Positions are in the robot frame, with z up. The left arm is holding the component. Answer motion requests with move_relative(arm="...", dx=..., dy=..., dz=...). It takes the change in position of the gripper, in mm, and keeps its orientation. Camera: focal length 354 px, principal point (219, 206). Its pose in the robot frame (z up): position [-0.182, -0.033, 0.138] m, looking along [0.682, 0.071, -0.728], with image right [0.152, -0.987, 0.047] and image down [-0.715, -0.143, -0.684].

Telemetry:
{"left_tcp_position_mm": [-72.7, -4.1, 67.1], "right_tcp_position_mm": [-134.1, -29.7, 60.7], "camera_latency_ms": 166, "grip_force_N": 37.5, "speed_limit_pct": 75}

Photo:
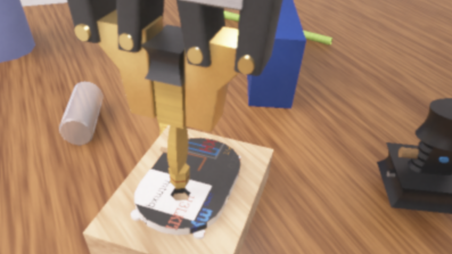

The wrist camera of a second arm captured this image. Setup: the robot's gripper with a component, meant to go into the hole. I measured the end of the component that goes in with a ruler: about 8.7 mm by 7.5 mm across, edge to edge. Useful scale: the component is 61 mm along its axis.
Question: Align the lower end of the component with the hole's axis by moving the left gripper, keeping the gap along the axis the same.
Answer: move_relative(arm="left", dx=0.0, dy=0.0, dz=0.0)
